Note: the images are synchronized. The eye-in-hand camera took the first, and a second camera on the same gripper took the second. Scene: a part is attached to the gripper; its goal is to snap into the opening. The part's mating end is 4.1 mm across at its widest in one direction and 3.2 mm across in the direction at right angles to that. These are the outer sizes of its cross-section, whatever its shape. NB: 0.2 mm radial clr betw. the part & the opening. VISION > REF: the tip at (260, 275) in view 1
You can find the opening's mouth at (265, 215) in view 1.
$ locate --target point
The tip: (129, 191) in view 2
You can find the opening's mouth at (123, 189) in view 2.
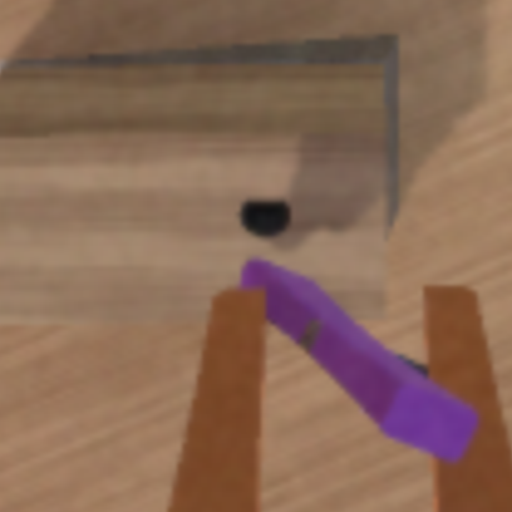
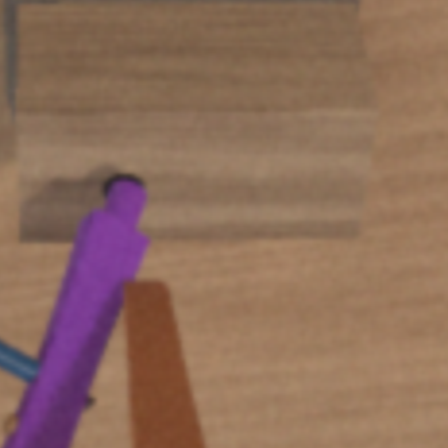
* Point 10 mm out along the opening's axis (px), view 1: (261, 260)
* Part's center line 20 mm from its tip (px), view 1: (325, 332)
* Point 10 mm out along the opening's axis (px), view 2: (126, 254)
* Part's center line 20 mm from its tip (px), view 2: (73, 346)
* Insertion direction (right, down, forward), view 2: [-0.04, -0.67, 0.74]
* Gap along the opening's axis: 4.6 mm
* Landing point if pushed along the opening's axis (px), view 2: (128, 161)
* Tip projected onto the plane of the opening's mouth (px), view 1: (261, 254)

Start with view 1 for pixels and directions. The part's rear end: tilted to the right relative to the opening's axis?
Yes

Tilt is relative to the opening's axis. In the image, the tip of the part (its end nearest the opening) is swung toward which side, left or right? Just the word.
left

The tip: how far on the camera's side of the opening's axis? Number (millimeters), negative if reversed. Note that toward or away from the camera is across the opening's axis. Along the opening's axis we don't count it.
-4.2

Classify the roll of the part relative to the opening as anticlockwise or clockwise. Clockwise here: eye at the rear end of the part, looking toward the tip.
Clockwise

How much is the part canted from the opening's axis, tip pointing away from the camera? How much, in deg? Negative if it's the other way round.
12.6

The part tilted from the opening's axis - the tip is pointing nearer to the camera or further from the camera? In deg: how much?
12.6° further
